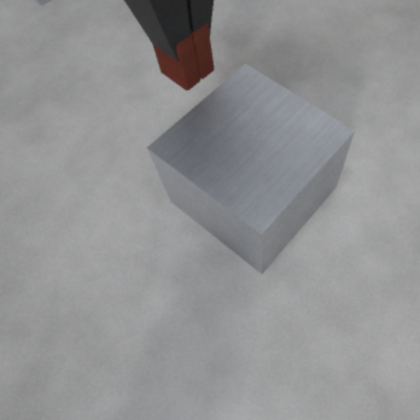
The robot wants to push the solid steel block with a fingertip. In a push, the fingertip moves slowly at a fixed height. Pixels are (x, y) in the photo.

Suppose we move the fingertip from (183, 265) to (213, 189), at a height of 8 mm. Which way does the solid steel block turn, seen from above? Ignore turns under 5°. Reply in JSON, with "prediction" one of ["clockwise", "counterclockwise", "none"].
{"prediction": "clockwise"}
